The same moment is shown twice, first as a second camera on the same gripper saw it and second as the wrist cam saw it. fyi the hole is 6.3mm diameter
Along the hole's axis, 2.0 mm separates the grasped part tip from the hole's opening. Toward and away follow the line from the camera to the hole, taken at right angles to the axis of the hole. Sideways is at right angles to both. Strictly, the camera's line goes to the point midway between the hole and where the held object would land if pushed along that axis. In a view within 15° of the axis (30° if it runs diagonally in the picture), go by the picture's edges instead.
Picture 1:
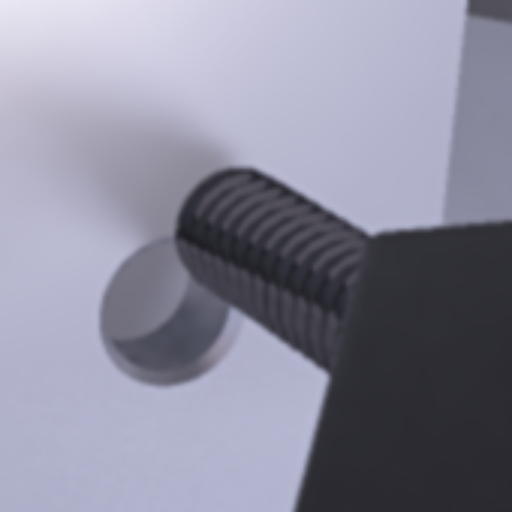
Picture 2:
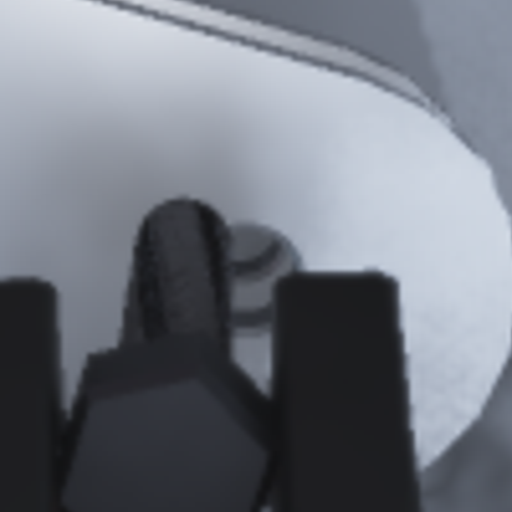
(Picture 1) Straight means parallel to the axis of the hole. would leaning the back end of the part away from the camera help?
yes

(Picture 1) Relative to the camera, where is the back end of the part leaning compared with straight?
Toward the camera
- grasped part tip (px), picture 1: (233, 228)
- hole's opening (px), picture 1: (174, 311)
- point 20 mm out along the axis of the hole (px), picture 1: (396, 475)
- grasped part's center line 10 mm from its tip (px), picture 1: (336, 294)
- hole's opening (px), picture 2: (246, 280)
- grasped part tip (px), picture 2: (184, 243)
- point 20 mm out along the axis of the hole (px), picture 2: (259, 362)
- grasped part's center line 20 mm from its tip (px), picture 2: (176, 330)
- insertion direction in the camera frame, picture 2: [-0.04, -0.13, 0.99]
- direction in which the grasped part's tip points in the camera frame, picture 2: [-0.01, -0.16, 0.99]
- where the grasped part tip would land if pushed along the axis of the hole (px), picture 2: (183, 236)
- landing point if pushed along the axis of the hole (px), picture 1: (212, 214)

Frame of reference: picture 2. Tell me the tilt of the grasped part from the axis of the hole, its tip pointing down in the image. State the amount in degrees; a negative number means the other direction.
-1
